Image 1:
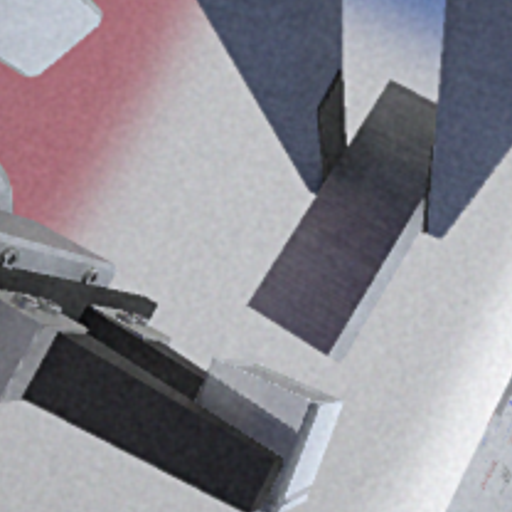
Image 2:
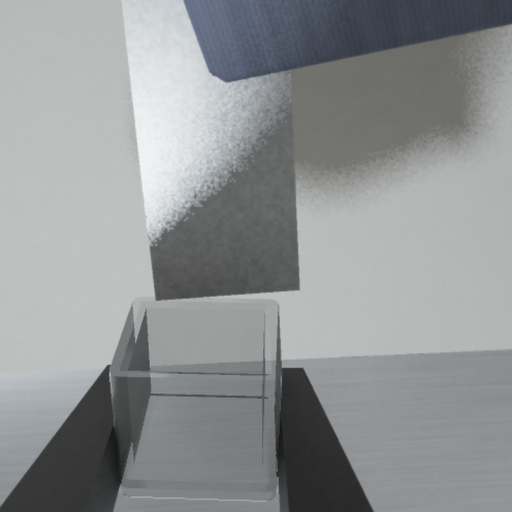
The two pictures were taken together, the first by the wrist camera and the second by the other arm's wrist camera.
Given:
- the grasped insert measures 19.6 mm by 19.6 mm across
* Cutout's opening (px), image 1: (281, 380)
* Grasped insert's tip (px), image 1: (295, 335)
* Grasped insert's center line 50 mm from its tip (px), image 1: (415, 140)
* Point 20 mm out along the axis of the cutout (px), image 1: (316, 292)
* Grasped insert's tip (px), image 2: (227, 275)
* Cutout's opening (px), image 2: (200, 334)
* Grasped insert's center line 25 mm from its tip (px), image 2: (213, 101)
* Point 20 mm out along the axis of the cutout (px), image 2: (198, 212)
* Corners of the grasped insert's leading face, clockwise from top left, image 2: (166, 263), (287, 254), (300, 290), (155, 300)
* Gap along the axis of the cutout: 10.0 mm
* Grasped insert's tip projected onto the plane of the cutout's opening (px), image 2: (227, 333)
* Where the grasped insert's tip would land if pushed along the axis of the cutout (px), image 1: (277, 380)
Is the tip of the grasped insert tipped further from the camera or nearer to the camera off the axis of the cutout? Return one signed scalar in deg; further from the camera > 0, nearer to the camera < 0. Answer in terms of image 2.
-9
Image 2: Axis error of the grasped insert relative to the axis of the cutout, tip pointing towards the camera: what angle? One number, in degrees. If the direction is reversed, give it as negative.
+9
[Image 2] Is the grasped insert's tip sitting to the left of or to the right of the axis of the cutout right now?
Right
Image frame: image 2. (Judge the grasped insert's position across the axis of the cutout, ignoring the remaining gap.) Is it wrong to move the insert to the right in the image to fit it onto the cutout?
Yes
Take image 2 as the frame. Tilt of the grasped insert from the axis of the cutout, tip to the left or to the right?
Right
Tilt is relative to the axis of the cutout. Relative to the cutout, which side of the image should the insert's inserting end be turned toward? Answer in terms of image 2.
Left
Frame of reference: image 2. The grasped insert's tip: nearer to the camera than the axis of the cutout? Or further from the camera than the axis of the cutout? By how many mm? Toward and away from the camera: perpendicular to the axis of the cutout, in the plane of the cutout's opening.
Further, 0.2 mm
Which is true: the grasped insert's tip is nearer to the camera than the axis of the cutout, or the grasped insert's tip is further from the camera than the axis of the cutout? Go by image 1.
Nearer
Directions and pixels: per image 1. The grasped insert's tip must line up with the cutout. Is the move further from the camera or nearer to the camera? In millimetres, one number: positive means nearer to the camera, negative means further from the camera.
-4.0
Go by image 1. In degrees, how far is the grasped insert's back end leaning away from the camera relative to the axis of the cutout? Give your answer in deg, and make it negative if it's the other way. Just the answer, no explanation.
+2
